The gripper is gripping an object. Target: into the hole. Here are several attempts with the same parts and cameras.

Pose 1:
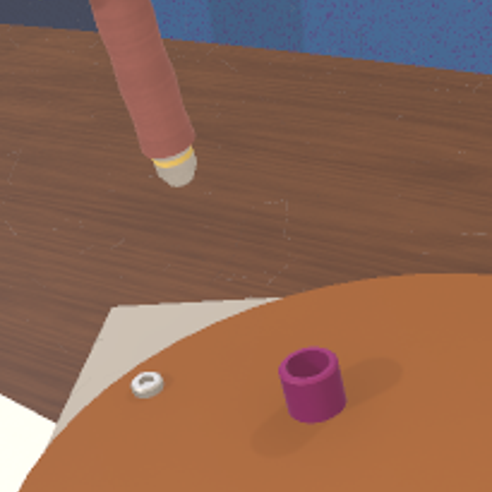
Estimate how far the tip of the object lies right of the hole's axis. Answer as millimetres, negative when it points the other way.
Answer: -12
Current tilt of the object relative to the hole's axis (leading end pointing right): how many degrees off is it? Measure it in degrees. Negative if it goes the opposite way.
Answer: +4
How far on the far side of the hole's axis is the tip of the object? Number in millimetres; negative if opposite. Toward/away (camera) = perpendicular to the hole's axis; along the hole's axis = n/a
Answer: +17
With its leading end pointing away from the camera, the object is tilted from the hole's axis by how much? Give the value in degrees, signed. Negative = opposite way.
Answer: +6
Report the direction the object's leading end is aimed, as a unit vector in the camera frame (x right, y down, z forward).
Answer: [0.21, 0.73, 0.65]
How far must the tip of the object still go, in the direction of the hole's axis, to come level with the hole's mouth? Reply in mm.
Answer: 28 mm

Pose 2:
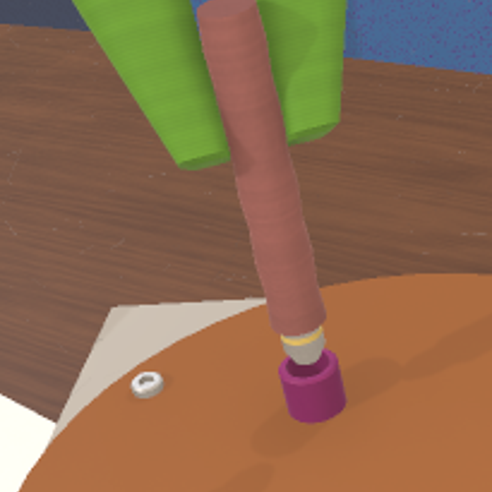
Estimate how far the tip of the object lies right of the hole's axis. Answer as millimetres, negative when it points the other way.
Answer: 0
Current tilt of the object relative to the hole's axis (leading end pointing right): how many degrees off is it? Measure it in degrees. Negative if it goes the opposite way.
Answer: 0
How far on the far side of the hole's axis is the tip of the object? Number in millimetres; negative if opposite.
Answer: -4
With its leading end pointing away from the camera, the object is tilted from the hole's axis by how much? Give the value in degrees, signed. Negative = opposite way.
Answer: 0
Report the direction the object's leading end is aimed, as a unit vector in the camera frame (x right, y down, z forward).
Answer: [0.18, 0.81, 0.56]
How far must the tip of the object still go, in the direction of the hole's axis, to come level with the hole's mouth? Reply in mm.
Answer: 4 mm

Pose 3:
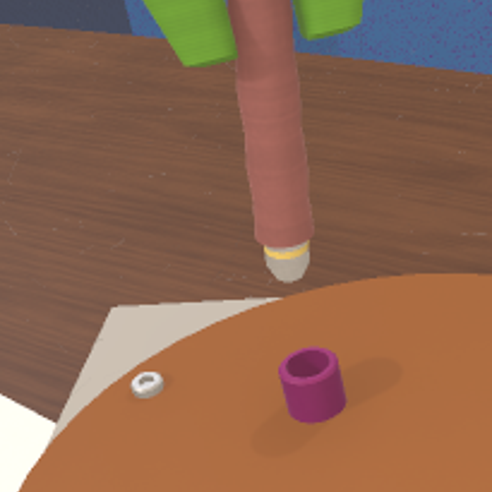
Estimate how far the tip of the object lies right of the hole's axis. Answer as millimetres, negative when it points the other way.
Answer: 0
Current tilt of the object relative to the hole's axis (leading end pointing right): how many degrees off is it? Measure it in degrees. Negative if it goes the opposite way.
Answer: -5
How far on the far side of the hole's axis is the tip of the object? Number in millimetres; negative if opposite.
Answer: -3
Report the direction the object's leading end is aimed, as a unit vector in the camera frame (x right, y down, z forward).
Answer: [0.08, 0.83, 0.55]
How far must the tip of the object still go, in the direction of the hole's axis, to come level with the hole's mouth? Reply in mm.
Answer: 19 mm

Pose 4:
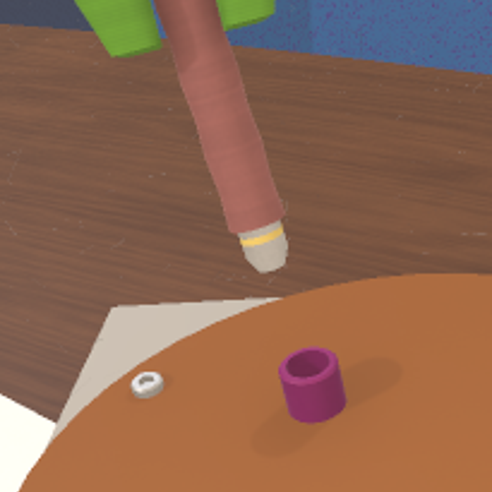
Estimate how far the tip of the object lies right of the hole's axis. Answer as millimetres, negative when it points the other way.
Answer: -2
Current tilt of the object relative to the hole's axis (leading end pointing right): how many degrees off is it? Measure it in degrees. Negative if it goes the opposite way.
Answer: +5
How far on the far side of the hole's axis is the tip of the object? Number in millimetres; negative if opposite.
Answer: -2
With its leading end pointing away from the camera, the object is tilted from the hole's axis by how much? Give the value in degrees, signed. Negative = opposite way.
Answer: -16
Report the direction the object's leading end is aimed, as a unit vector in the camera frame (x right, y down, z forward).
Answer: [0.29, 0.91, 0.31]
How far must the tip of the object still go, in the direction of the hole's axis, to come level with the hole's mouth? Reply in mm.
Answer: 20 mm

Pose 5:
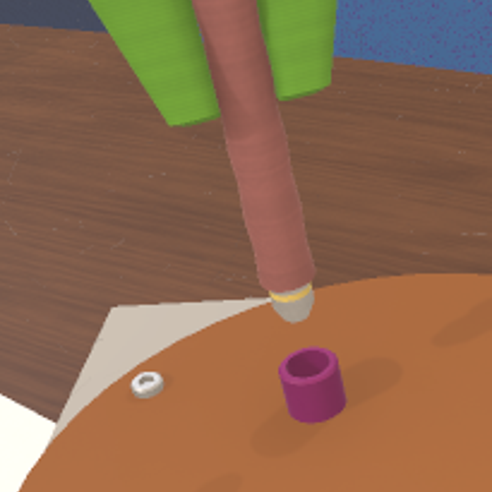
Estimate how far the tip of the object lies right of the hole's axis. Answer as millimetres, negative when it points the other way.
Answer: 0
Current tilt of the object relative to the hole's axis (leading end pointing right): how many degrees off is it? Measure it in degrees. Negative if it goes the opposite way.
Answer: 0
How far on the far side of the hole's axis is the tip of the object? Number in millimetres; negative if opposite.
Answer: 0
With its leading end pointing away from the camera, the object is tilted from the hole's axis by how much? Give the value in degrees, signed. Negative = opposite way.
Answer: 0
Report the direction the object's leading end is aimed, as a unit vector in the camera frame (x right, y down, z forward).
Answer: [0.17, 0.81, 0.56]
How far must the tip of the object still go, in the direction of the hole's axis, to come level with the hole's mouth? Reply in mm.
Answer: 9 mm

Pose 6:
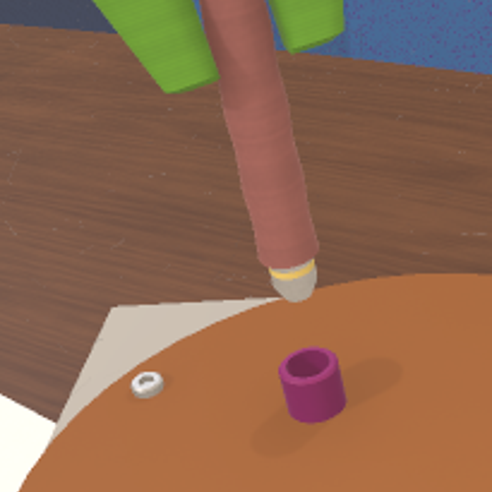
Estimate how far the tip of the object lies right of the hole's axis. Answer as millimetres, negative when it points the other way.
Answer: +1
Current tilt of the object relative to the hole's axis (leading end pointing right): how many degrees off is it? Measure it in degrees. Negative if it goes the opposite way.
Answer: 0
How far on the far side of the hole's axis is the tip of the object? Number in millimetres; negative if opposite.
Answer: -10
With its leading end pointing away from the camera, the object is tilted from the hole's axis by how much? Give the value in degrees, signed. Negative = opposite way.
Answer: 0
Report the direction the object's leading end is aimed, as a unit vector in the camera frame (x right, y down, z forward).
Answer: [0.17, 0.81, 0.56]
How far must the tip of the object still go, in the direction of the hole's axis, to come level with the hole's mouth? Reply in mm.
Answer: 20 mm
